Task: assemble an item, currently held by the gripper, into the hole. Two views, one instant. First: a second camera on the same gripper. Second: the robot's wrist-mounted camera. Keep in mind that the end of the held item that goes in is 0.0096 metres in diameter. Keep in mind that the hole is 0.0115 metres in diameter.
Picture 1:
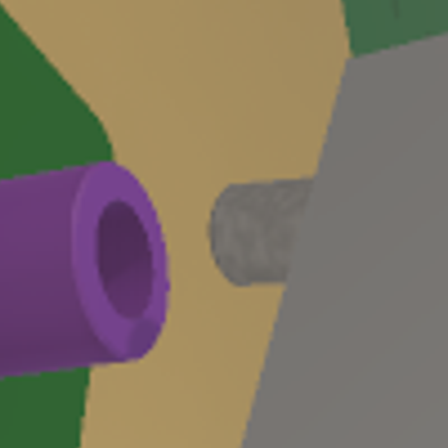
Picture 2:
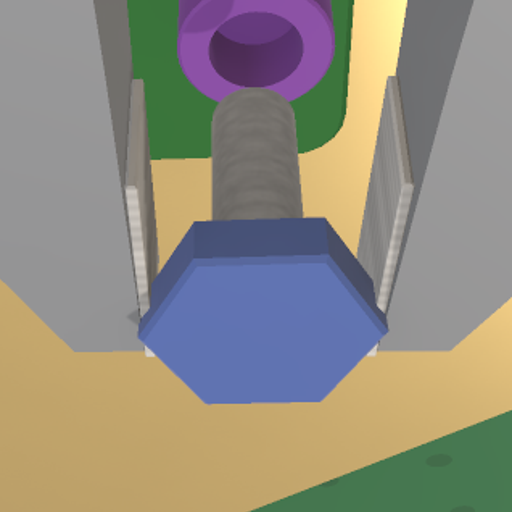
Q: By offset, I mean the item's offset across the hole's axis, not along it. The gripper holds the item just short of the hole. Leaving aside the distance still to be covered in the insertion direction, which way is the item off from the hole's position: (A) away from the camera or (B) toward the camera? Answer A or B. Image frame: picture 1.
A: A
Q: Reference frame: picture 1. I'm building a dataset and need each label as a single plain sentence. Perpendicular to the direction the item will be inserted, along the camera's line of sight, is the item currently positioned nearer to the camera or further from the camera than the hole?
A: It is positioned further from the camera.
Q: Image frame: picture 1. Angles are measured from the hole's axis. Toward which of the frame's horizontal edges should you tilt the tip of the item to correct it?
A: Toward the bottom edge
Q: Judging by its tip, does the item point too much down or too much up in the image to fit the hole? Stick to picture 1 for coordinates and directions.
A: up
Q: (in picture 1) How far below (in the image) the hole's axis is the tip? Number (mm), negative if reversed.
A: -0.8
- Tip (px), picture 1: (227, 235)
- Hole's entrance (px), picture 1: (125, 259)
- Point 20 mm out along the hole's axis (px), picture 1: (321, 229)
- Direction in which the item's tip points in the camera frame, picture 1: [-0.91, 0.08, 0.40]
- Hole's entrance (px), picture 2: (255, 51)
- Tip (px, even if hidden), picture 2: (253, 117)
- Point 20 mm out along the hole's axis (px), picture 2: (260, 167)
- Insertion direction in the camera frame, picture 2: [0.02, -0.77, 0.64]
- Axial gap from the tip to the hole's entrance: 10.3 mm
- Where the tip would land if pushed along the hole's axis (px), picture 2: (251, 59)
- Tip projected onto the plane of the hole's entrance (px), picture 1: (130, 250)
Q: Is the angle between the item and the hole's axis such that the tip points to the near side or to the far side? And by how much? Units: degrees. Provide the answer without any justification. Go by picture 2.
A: 5° to the far side
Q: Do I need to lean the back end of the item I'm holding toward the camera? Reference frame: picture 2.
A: No.
